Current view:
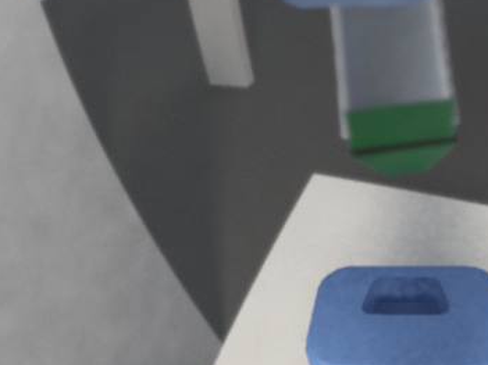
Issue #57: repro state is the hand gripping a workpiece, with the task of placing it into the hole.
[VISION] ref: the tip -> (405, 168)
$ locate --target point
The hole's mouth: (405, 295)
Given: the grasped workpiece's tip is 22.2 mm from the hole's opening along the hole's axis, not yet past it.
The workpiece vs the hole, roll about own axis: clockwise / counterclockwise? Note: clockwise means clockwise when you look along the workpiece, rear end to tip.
Counterclockwise
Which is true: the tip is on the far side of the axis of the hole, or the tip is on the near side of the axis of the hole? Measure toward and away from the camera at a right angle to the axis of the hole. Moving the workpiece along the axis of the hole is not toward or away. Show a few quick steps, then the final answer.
Tip at (405, 168), hole at (405, 295)
Gap along the axis ≈ 22.2 mm
Pushed straight in, it lands at (407, 308)
Its miss has a component of 13.0 px to the near side
Scale that way ≈ 4.85 px/mm
Offset = 13.0 / 4.85 = 2.7 mm
Answer: Near side
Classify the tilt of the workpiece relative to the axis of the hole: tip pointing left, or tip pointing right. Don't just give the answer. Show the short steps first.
Tip at (405, 168)
10 mm back along its center line: (395, 82)
If it were straight, that would be at (405, 84)
The difference has a component of 10.0 px left
At about 9.63 px/mm, that's 10.0 / 9.63 = 1.0 mm
Its rear end leans asin(1.0 / 10) = 6° that way, so its tip points right
Answer: Right
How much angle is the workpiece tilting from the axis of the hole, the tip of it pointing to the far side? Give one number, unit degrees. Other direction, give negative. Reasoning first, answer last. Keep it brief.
Tip at (405, 168)
10 mm back along its center line: (395, 82)
If it were straight, that would be at (405, 84)
The difference has a component of 2.4 px to the far side
At about 2.85 px/mm, that's 2.4 / 2.85 = 0.8 mm
Its rear end leans asin(0.8 / 10) = 5° that way, so its tip points to the near side
Answer: -5
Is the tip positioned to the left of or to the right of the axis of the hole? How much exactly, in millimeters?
0.1 mm right
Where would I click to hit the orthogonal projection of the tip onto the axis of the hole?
(404, 158)
